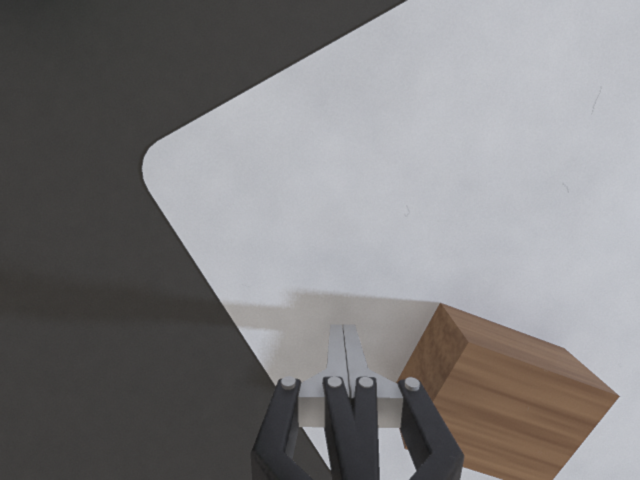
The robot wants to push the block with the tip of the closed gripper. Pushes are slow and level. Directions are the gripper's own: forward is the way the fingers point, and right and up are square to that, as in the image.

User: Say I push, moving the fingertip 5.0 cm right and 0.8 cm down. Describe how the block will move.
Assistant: It slides, and turns clockwise by about 10° (seen from above).

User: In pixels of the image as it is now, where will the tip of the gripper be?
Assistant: (451, 352)

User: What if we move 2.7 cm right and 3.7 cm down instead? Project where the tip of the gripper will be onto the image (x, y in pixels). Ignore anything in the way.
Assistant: (395, 404)

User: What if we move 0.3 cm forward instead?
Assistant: (341, 332)

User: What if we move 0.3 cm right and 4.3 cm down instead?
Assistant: (346, 412)
